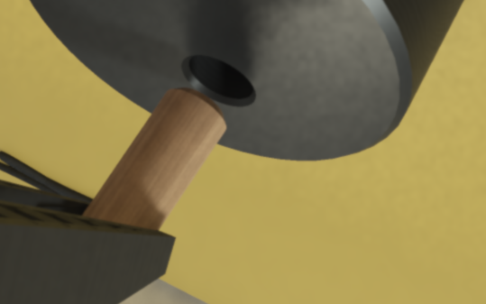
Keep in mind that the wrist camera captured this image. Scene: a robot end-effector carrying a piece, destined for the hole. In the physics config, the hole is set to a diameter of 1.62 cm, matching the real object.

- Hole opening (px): [217, 81]

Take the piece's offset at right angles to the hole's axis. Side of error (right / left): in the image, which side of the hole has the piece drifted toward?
Left

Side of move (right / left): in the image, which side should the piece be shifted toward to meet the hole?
Right
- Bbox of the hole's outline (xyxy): [186, 58, 250, 103]

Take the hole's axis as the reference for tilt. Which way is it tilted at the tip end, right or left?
right

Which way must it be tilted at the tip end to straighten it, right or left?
left
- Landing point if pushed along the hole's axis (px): [215, 77]
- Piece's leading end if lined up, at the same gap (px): [202, 108]

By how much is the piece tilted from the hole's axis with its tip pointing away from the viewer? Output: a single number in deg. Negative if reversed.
-2.9

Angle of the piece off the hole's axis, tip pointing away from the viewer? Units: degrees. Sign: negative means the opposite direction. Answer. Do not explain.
-2.9

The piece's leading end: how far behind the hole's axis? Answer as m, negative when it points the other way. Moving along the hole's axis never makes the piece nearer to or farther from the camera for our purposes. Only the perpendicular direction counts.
-0.001

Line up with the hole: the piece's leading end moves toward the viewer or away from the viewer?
Away
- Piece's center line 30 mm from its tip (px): [126, 214]
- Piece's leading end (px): [200, 104]
